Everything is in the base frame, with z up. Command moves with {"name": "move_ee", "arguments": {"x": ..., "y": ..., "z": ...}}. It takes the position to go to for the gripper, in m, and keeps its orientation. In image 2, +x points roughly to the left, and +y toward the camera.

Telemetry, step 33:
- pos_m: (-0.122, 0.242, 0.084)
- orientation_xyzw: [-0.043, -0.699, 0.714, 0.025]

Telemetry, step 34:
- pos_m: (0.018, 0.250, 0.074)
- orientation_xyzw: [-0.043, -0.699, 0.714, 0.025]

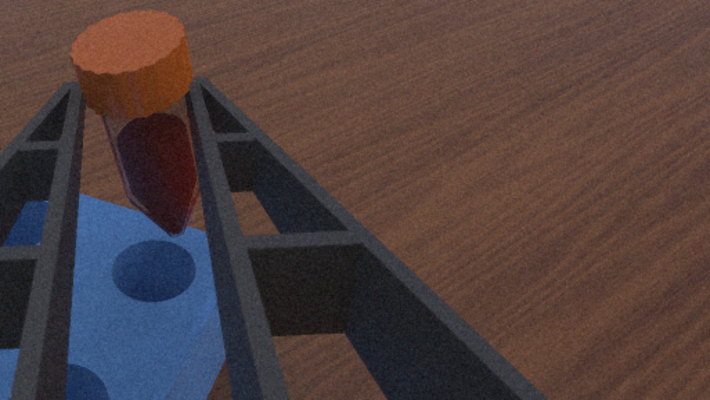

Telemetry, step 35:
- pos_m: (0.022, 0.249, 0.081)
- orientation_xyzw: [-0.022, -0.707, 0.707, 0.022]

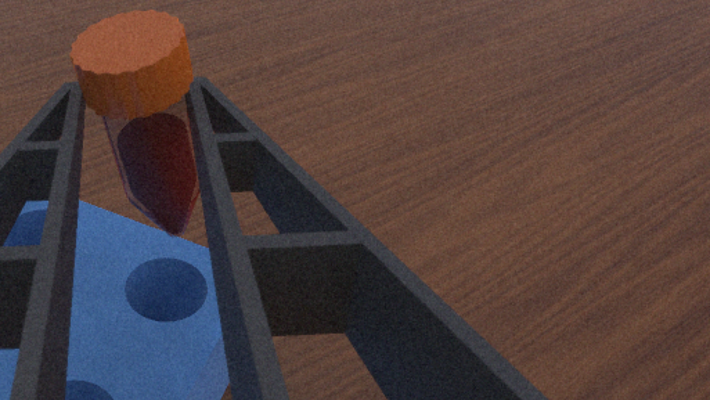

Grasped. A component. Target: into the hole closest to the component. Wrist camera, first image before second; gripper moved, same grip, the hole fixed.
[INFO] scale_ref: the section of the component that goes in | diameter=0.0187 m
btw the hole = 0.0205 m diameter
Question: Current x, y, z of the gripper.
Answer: (0.022, 0.249, 0.081)
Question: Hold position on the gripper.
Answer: {"name": "move_ee", "arguments": {"x": 0.022, "y": 0.249, "z": 0.081}}
